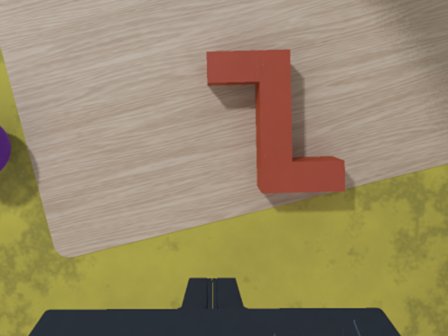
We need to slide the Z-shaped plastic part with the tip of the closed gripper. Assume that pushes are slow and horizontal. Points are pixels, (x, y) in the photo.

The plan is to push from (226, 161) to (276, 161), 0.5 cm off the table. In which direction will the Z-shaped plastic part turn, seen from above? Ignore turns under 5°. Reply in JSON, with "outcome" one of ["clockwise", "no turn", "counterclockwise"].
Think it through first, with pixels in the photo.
In the photo, it goes mostly right.
The center of mass is at (272, 121).
The push's line passes below the center of mass.
Pushing right, below the center of mass, turns it counterclockwise.
Answer: {"outcome": "counterclockwise"}
